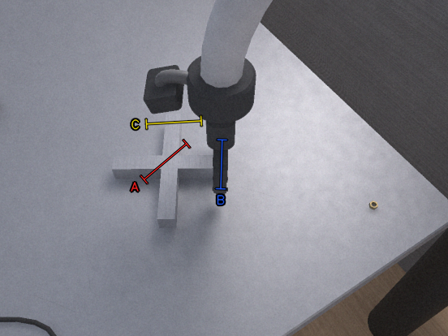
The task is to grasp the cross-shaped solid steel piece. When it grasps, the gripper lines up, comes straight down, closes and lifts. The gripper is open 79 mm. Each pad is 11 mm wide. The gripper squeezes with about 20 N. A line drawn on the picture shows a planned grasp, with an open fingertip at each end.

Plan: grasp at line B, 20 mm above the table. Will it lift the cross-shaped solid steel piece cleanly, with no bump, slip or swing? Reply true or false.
false
